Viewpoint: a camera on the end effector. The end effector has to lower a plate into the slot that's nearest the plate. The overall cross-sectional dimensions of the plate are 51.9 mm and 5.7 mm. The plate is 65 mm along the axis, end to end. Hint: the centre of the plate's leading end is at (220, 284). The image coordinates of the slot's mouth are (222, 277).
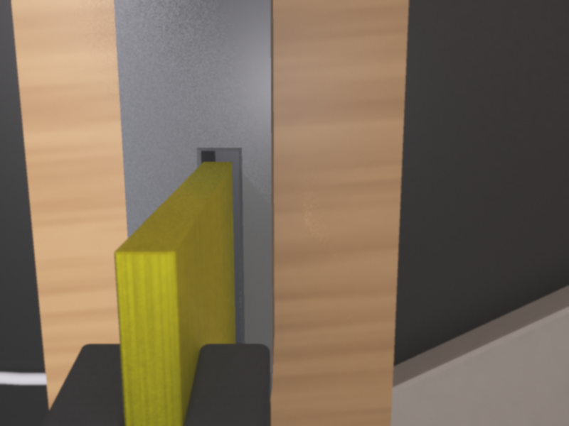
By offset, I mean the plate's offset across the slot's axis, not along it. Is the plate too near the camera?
No
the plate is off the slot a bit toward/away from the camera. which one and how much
away, 0.8 mm
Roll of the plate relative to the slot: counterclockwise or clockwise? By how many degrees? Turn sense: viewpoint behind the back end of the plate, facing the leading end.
0 degrees
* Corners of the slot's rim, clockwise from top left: (200, 151), (238, 151), (242, 392), (207, 392)
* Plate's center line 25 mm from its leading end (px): (205, 334)
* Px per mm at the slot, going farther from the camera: 4.4
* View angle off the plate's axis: 20 degrees
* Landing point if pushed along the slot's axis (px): (222, 280)
